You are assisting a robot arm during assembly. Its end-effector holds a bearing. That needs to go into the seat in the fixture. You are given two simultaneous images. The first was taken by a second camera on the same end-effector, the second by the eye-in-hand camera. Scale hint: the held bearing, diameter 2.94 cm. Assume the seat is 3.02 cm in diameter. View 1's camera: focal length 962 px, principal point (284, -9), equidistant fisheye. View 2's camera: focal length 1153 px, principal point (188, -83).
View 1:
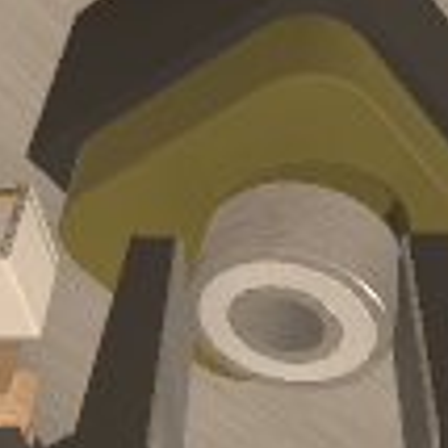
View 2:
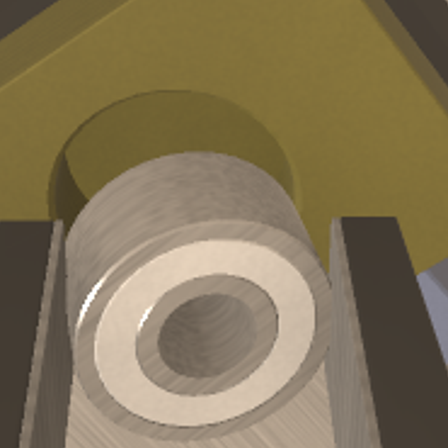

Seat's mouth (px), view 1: (309, 240)
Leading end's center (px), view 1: (303, 258)
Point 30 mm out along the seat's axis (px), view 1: (313, 394)
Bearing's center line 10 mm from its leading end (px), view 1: (290, 307)
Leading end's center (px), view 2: (183, 259)
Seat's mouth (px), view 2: (174, 202)
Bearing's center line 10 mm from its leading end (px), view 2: (201, 314)
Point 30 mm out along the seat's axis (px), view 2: (171, 377)
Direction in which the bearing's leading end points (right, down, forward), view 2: [-0.20, -0.34, 0.92]
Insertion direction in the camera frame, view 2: [0.00, -0.35, 0.94]
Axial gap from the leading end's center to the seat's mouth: 7.1 mm
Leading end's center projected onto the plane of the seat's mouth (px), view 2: (183, 223)
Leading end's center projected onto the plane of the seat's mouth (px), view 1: (302, 226)
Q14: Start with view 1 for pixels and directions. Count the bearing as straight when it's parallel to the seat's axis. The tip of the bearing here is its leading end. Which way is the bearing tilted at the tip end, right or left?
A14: Right
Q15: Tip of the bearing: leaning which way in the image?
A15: Right
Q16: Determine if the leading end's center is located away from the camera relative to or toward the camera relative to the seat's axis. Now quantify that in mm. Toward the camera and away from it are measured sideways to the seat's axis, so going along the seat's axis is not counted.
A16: Toward, 3.1 mm
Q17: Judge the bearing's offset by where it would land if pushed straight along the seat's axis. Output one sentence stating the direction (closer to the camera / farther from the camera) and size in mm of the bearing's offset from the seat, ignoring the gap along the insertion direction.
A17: The bearing is 3.1 mm closer to the camera.
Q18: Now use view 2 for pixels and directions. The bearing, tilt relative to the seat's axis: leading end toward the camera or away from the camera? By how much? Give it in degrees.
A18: 0°
